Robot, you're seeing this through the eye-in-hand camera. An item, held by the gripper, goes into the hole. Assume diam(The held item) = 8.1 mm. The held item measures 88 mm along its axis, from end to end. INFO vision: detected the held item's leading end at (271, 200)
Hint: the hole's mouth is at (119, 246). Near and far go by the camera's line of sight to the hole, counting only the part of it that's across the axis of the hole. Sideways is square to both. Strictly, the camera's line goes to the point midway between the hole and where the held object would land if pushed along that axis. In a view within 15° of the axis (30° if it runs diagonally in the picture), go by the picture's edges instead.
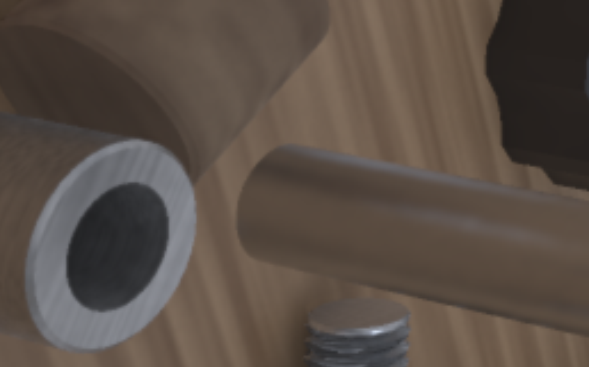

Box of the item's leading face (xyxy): [236, 154, 305, 248]
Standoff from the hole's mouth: 8.8 mm
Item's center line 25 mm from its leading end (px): (568, 264)
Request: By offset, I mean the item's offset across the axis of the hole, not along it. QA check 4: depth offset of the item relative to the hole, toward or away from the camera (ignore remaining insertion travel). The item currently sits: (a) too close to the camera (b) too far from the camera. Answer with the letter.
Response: b
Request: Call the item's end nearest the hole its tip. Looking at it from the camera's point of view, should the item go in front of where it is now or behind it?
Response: front
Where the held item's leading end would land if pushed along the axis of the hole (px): (178, 181)
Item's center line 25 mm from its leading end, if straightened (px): (568, 263)
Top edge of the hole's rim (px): (141, 183)
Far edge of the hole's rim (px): (164, 255)
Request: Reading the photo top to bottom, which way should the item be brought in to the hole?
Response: Toward the bottom
